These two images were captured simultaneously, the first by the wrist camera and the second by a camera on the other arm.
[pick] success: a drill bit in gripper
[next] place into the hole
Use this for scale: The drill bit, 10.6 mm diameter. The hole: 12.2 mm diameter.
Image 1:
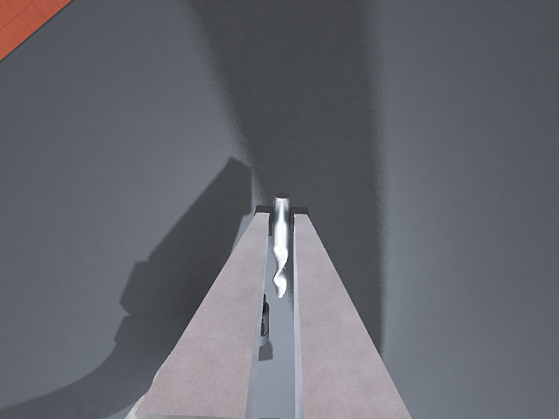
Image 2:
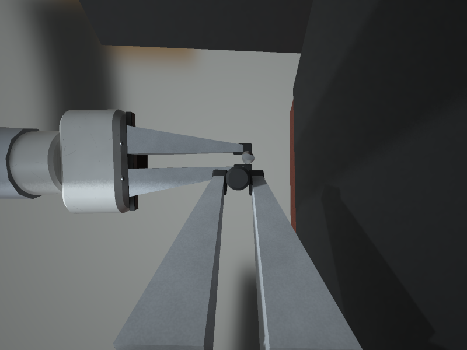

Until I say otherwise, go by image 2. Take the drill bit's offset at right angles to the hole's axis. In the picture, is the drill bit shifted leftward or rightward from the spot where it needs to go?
It's shifted rightward.
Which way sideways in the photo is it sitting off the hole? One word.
right
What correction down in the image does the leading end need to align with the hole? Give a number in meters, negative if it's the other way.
0.0148
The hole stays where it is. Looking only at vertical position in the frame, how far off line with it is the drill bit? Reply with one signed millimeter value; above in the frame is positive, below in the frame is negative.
+14.8 mm
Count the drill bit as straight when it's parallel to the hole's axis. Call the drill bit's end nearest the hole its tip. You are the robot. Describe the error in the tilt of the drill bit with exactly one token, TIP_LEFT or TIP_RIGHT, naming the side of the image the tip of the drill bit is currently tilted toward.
TIP_LEFT
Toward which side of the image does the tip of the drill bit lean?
Left
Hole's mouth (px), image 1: (258, 307)
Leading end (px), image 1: (279, 292)
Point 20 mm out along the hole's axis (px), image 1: (257, 287)
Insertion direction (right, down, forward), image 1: [-0.02, 0.86, 0.51]
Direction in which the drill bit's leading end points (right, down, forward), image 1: [-0.02, 0.87, 0.49]
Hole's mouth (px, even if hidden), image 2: (238, 176)
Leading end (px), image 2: (248, 157)
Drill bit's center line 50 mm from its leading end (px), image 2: (247, 158)
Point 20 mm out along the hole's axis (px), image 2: (238, 175)
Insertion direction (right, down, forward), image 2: [-0.02, 0.04, -1.00]
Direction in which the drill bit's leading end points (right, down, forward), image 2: [-0.05, 0.03, -1.00]
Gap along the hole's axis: 0.0072 m
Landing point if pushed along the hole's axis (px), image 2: (248, 156)
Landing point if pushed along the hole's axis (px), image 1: (279, 299)
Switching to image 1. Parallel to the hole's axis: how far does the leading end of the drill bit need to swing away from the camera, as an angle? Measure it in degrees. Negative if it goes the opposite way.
2
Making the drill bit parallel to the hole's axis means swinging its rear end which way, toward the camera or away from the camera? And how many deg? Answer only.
Toward, 2 deg
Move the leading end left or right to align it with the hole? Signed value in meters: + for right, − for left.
-0.0150
